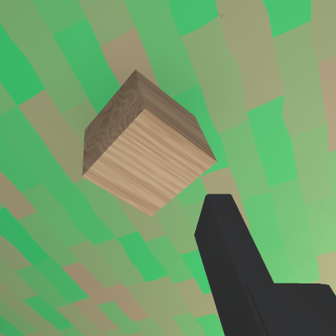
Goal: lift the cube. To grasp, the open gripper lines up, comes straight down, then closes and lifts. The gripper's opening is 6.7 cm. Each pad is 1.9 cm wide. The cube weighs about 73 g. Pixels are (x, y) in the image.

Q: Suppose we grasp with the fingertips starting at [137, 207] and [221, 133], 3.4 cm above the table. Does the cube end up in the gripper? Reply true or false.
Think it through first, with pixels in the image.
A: Way in: clear.
The fingers overlap it by 1.6 cm from their tips.
Width at the pads: 4.9 cm
Once gripped, the pads press on it head-on.
Weight: about 73 g
Center of mass: [143, 143], 2.2 cm horizontally from the middle of where it's gripped
The pads can hold that.
Answer: true
